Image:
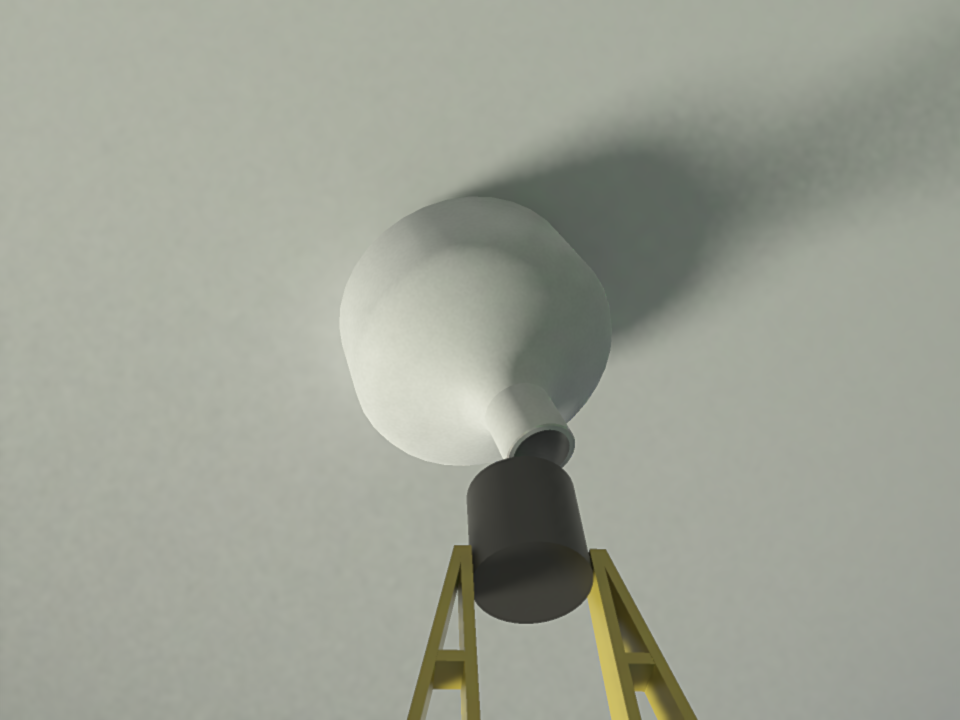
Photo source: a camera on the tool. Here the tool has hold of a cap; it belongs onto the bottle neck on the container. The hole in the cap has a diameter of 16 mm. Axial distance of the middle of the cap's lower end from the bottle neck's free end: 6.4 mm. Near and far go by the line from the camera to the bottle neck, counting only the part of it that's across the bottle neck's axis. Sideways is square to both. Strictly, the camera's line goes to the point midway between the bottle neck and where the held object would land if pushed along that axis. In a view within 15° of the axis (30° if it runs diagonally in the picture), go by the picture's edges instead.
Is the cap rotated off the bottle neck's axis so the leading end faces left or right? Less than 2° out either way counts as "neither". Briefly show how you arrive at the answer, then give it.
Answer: Leading end at (520, 496)
20 mm back along its center line: (531, 579)
If it were straight, that would be at (560, 577)
The difference has a component of 26.5 px left
At about 5.93 px/mm, that's 26.5 / 5.93 = 4.5 mm
Its rear end leans asin(4.5 / 20) = 13° that way, so its leading end points right
=> right

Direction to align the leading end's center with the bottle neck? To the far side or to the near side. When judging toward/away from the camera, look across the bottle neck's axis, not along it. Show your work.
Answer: Leading end at (520, 496), bottle neck at (541, 453)
Gap along the axis ≈ 6.4 mm
Pushed straight on, it lands at (509, 474)
Its miss has a component of 3.1 px to the far side
Scale that way ≈ 3.53 px/mm
Offset = 3.1 / 3.53 = 0.9 mm
=> near side

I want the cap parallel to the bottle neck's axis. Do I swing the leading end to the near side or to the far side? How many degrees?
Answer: near side, 6°

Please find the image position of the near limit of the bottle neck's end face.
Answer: (529, 430)

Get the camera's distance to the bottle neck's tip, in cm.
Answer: 15.1 cm

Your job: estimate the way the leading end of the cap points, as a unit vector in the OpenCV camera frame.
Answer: [-0.05, -0.55, 0.83]

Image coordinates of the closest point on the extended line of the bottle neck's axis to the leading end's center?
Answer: (553, 475)

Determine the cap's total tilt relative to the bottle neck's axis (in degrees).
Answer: 14°
